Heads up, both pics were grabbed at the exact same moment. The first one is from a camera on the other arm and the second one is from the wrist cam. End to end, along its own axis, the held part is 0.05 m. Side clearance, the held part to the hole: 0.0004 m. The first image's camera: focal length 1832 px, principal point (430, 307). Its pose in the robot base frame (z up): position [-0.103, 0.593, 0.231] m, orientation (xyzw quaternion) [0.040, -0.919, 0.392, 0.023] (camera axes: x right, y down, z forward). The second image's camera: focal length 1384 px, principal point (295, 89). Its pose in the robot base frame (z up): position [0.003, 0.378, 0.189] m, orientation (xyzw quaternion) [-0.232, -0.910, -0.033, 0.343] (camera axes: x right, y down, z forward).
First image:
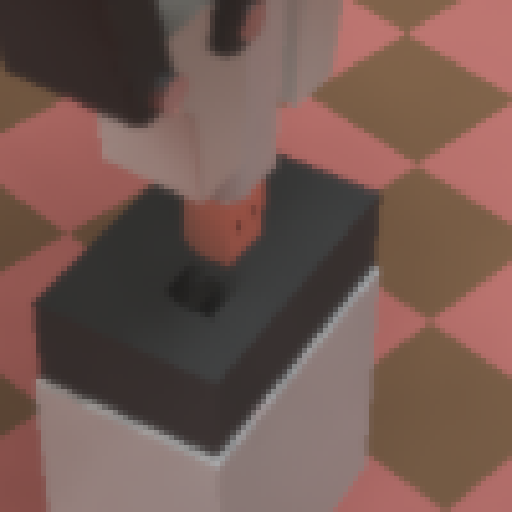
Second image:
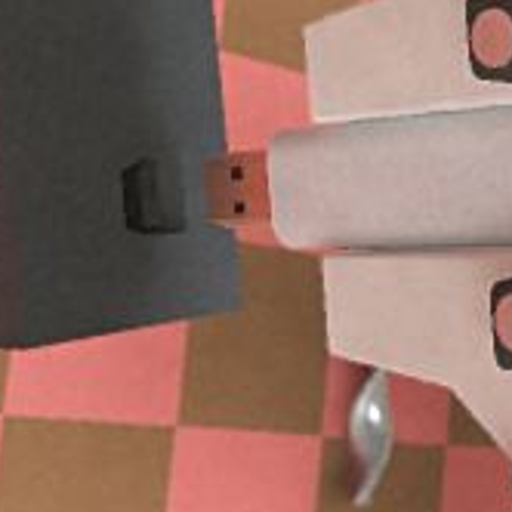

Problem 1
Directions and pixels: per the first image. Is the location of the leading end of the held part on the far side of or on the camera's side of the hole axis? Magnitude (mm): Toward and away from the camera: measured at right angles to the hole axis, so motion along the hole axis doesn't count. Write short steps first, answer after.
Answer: The first image: tip at (220, 238), hole at (202, 288)
The second image: tip at (230, 190), hole at (153, 196)
Let g be the gap along the axis, d the offset away from the first image's camera, and s the offset to the right in the first image
s ≈ 2.4 mm
In the first image it looks 6.4 mm out along the axis: 0.73 g + 0.69 d = 6.4
In the second image it looks 8.1 mm out along the axis: 0.56 g - 0.47 d + 0.68 s = 8.1
Solving: g = 10.2 mm, d = -1.6 mm
So: 1.6 mm to the camera's side

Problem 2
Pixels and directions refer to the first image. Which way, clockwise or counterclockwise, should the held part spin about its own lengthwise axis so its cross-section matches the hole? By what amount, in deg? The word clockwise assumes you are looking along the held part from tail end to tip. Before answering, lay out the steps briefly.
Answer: Across its tip, its midline runs from (197, 227) to (244, 249)
Matched to the hole, that would run from (196, 228) to (244, 249)
So it's rolled about 1° clockwise
So: 1 degree counterclockwise

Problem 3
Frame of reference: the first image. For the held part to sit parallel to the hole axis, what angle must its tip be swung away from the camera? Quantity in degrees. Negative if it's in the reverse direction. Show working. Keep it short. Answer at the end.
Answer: If it were straight, the held part would be seen about 48° from end-on
It's seen about 46° from end-on
Its tail end leans 48 - 46 = 2° towards the camera, so its tip points away from the camera
So: -2

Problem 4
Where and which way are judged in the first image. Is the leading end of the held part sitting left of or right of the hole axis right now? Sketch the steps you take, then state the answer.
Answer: Tip at (220, 238), hole at (202, 288)
Gap along the axis ≈ 10.2 mm
Pushed straight in, it lands at (221, 295)
Its miss has a component of 18.2 px right
Scale that way ≈ 7.52 px/mm
Offset = 18.2 / 7.52 = 2.4 mm
So: Right
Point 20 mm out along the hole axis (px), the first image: (201, 173)
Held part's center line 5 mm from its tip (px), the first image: (221, 210)
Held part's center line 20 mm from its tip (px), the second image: (363, 182)
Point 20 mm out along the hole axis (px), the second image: (267, 188)
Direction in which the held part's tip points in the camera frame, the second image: [-0.67, 0.09, 0.74]
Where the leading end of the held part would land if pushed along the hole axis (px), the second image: (174, 194)
